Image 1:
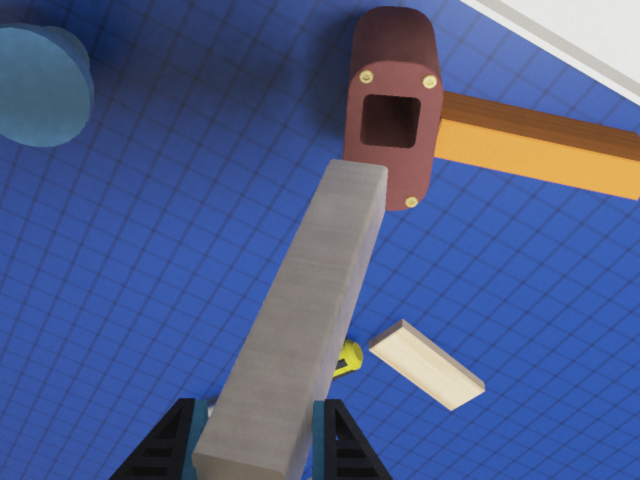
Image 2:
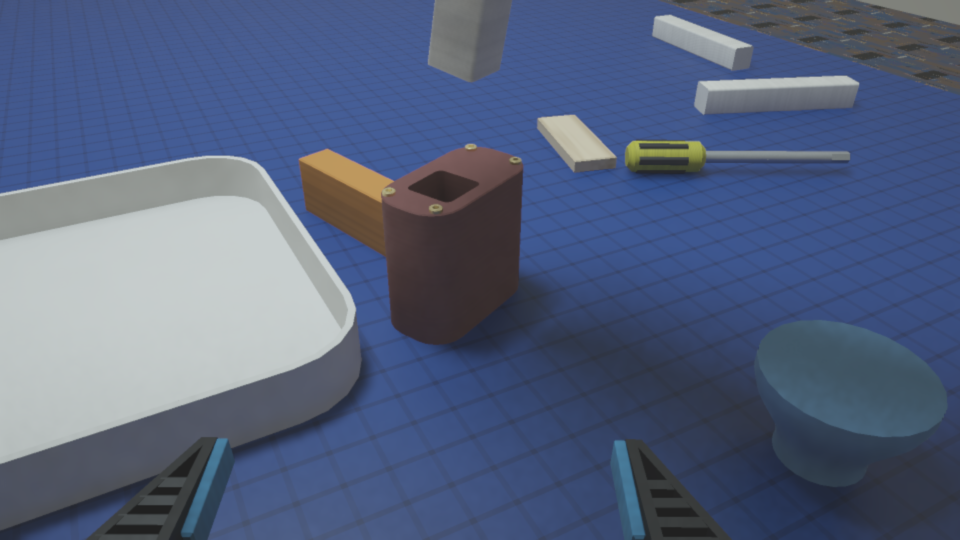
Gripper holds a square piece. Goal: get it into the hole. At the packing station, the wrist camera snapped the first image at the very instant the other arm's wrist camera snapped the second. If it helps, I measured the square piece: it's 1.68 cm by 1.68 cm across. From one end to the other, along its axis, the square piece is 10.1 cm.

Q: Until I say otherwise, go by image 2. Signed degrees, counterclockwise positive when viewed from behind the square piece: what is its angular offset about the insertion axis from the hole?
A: +2.5
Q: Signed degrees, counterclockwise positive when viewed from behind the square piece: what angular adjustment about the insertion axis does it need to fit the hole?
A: -2.5
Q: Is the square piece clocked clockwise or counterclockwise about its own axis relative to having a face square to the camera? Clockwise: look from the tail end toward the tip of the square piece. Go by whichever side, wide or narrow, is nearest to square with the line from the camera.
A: Clockwise
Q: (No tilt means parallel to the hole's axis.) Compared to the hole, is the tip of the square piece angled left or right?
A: Left.
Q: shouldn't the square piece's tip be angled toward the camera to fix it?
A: yes
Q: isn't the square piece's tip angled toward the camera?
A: no
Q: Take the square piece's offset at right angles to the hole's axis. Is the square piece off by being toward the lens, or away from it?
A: Toward the lens, 6 mm.
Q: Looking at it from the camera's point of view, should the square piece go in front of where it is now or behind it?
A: behind
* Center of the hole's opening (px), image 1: (389, 121)
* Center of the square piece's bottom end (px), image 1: (357, 187)
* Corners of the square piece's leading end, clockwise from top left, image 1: (329, 158), (388, 166), (384, 215), (328, 207)
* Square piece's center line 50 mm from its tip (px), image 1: (313, 301)
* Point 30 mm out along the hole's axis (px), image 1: (390, 167)
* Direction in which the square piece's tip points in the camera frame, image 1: [0.25, -0.57, 0.78]
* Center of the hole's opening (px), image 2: (443, 185)
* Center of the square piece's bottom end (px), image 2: (464, 66)
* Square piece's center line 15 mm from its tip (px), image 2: (471, 17)
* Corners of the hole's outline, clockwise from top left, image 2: (404, 188), (439, 169), (482, 183), (448, 203)
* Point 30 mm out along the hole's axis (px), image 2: (441, 102)
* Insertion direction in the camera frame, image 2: [0.00, 0.84, 0.55]
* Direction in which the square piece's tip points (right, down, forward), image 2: [-0.16, 0.78, 0.61]
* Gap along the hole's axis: 44 mm
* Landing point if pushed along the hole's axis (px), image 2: (465, 193)
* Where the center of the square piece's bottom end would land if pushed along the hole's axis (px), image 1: (361, 118)
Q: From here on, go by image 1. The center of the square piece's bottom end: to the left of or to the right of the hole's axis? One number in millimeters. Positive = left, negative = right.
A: 10
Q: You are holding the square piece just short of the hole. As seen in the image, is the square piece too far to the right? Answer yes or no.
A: No
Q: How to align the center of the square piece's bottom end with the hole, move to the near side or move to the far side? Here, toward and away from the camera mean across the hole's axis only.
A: Far side
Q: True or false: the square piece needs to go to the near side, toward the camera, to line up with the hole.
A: False
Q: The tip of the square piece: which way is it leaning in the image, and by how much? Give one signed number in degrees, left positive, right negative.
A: -10.0°
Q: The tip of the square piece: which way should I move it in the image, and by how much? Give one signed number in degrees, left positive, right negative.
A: 10.0°
